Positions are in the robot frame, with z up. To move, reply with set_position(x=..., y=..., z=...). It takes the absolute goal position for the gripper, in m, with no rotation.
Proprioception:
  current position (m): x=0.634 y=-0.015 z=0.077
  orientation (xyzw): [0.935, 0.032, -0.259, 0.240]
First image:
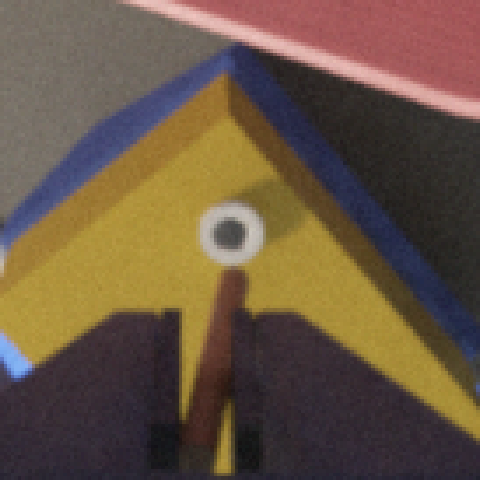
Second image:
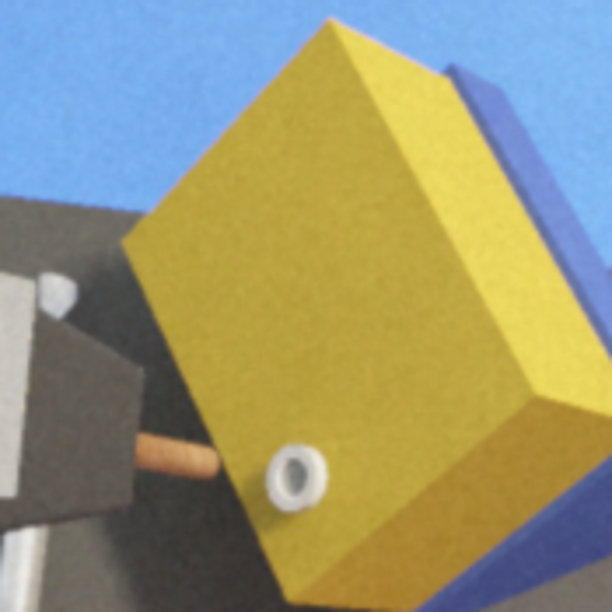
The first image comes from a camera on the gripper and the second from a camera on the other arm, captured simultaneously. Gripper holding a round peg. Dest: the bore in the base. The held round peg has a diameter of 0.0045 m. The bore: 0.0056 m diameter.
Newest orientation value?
[0.935, 0.032, -0.259, 0.240]
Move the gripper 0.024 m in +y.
set_position(x=0.634, y=0.009, z=0.077)
